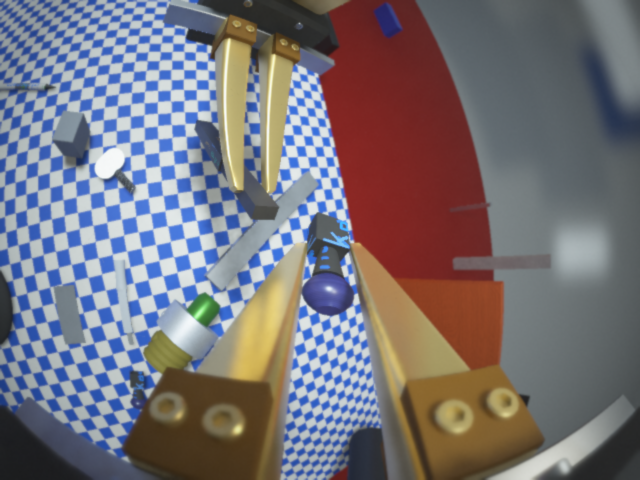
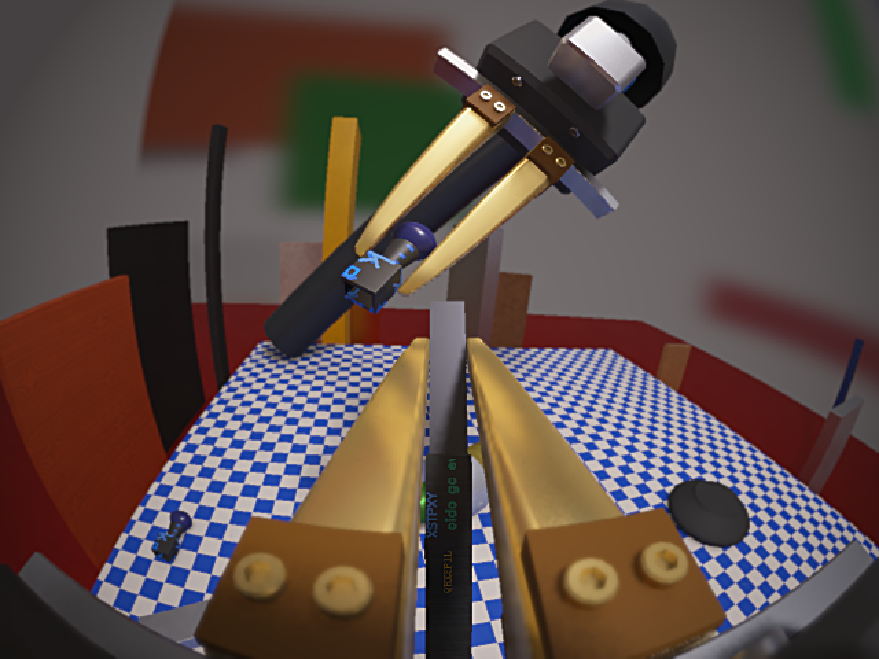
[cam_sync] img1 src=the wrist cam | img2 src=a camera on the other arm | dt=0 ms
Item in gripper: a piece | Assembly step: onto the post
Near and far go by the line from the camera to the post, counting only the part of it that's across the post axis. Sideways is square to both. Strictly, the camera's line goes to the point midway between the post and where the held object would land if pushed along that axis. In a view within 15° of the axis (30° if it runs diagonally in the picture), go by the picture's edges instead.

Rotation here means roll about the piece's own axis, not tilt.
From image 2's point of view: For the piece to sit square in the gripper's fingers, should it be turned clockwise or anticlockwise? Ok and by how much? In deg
Clockwise, 24°

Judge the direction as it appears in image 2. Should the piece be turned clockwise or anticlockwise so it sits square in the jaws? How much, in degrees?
Clockwise, 24°

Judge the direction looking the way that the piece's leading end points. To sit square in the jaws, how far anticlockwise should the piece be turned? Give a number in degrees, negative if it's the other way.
24

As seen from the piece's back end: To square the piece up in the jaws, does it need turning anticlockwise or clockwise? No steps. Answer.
Anticlockwise

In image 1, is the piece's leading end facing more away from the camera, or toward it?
Away
